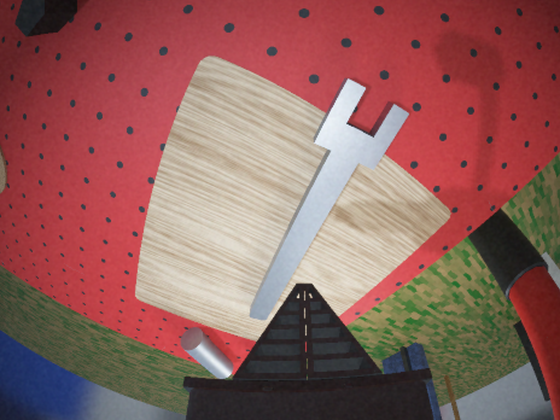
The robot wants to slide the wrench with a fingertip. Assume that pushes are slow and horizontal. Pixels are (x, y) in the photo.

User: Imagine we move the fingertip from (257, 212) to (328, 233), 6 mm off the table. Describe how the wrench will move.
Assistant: It slides, and turns counterclockwise by about 15° (seen from above).
